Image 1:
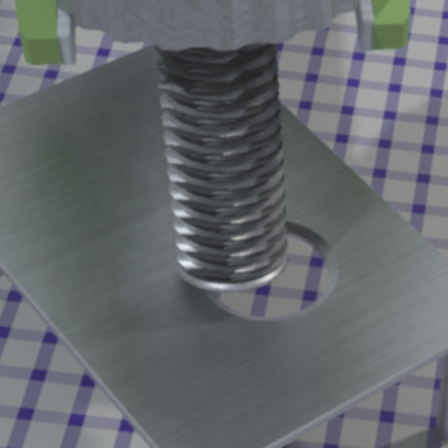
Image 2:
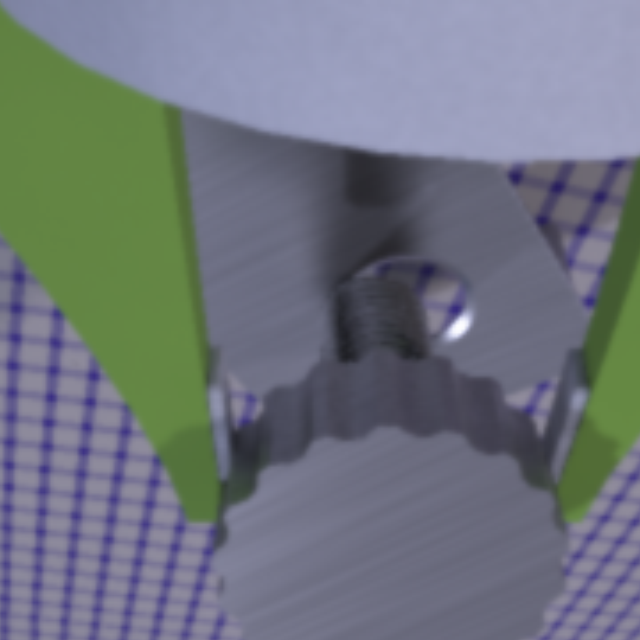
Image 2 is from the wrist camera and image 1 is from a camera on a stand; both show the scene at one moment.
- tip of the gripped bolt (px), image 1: [232, 264]
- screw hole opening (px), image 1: [268, 268]
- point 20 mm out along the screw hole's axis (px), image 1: [267, 186]
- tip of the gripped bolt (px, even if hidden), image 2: [373, 320]
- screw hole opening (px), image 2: [407, 306]
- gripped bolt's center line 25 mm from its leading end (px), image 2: [379, 395]
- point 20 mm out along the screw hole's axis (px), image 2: [416, 388]
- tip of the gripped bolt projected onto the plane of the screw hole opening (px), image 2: [372, 310]
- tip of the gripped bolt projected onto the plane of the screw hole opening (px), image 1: [232, 274]
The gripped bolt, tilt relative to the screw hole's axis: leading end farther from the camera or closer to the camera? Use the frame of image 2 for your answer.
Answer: farther
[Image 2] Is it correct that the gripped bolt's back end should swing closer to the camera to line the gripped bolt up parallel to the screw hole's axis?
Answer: no
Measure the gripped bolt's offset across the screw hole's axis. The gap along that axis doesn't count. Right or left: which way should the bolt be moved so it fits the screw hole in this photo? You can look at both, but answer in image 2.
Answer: right
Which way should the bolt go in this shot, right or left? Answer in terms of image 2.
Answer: It should go right.
